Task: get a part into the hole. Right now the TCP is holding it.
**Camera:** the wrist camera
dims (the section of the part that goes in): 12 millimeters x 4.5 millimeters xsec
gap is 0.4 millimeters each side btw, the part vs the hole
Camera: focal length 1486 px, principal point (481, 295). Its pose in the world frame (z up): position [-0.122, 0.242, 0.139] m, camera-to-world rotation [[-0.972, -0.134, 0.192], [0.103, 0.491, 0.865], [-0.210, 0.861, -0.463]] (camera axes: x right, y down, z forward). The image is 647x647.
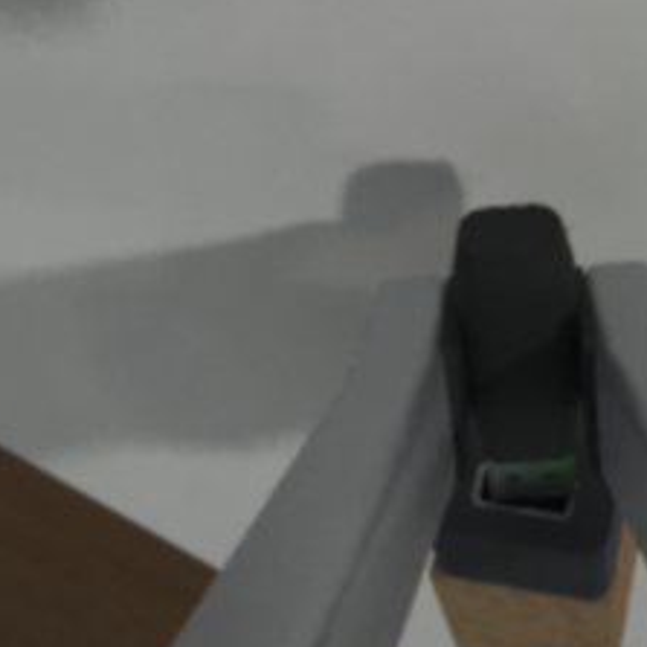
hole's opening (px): (525, 490)
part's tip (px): (532, 484)
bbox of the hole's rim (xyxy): [477, 466, 572, 515]
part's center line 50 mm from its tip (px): (511, 249)
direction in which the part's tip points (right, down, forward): [0.07, 0.63, 0.77]
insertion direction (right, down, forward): [0.09, 0.49, 0.87]
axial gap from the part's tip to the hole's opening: 0.002 m
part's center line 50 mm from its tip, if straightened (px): (503, 313)
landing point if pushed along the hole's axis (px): (533, 488)
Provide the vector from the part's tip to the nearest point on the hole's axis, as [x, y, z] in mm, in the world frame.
[1.1, 0.0, 0.5]
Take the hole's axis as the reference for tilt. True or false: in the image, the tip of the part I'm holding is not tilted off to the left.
False
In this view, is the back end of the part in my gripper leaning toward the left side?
No
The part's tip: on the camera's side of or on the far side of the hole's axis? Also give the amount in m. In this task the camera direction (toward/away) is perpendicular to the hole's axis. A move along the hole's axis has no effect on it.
0.000 m
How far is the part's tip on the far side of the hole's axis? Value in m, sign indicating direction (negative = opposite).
0.000
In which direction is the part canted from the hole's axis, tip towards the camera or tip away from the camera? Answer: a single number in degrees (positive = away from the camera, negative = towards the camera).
-10
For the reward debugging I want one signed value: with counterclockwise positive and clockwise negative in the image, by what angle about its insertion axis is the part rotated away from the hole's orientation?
15°
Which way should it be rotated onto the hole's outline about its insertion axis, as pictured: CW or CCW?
CW
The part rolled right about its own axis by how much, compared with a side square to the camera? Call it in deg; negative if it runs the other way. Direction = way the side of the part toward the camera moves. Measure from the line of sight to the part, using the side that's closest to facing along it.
-1
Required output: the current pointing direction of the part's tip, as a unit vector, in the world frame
[-0.01, 0.98, 0.17]
